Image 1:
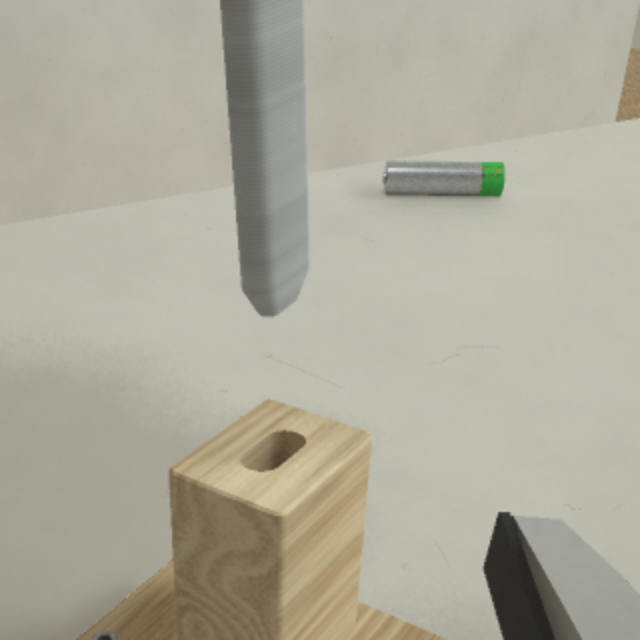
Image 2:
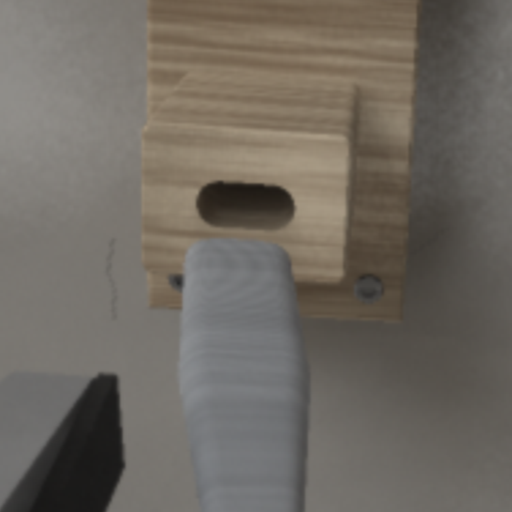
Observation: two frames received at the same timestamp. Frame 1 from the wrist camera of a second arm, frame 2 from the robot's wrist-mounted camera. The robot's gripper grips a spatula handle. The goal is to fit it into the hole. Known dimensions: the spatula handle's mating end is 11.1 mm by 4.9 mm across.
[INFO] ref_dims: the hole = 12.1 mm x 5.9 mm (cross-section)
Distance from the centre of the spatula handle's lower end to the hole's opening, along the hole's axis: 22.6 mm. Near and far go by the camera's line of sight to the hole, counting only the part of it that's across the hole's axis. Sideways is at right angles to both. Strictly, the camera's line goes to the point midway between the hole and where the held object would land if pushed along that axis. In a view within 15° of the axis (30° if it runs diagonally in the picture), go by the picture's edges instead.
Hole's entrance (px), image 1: x=273, y=450
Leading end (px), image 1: x=277, y=305
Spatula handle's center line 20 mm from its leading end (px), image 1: x=269, y=148
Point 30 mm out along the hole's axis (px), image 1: x=278, y=243
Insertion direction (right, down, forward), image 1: [-0.01, 0.84, 0.54]
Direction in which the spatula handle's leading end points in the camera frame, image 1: [0.05, 0.78, 0.62]
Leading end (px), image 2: x=237, y=252
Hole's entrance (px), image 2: x=245, y=206
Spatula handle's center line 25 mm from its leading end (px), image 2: x=242, y=330
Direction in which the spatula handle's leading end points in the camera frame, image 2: [-0.21, -0.36, 0.91]
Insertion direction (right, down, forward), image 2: [-0.09, -0.36, 0.93]
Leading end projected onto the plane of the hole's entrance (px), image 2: x=257, y=199
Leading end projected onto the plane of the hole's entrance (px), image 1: x=274, y=456
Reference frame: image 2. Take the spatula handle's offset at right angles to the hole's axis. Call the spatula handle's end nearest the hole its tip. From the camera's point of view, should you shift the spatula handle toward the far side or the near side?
The far side
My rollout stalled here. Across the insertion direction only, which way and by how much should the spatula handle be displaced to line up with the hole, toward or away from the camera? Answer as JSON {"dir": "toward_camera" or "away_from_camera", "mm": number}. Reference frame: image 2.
{"dir": "away_from_camera", "mm": 1}
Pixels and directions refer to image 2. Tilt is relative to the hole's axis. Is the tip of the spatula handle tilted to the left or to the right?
The tip is tilted to the left.
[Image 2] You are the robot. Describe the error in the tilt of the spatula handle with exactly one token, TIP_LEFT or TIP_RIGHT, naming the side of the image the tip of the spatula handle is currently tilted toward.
TIP_LEFT
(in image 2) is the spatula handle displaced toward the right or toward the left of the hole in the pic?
toward the right
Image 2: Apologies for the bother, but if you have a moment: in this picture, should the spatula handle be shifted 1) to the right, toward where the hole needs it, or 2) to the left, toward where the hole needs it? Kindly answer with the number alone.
2
